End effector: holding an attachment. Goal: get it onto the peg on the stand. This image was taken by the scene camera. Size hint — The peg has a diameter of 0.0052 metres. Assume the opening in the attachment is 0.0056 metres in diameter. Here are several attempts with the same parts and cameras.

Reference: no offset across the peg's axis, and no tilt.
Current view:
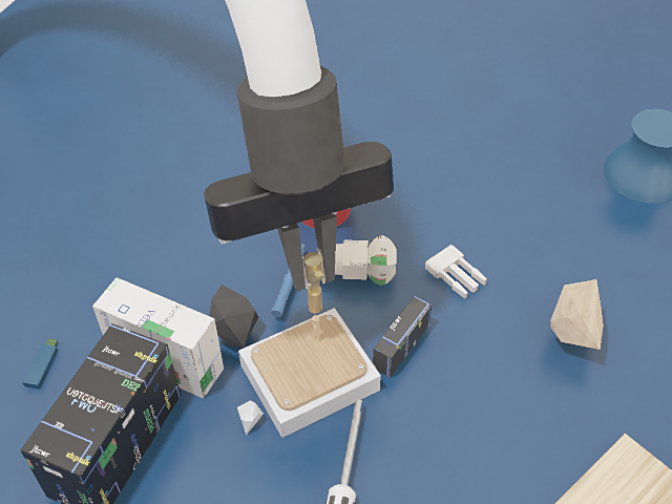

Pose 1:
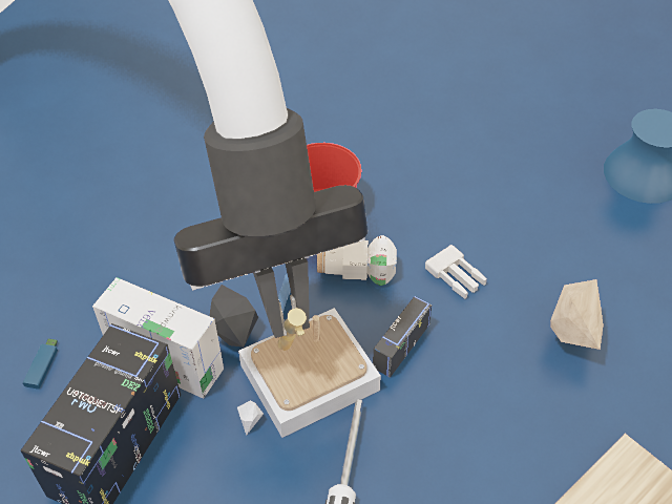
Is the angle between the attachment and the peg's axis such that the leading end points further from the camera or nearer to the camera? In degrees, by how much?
further, 16 deg
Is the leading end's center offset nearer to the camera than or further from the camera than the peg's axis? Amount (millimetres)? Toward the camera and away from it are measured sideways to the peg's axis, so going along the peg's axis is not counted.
nearer, 22.5 mm
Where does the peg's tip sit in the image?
[315, 318]
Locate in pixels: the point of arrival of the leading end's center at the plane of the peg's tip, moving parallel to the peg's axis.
[284, 345]
